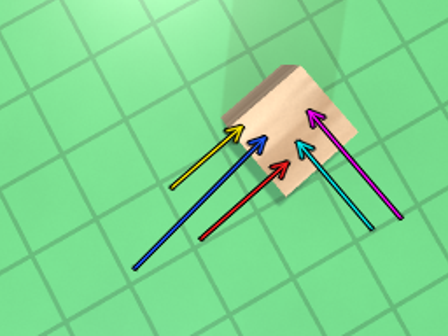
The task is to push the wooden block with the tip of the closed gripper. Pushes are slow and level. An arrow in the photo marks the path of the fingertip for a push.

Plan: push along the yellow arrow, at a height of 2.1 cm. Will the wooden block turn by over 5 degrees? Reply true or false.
true
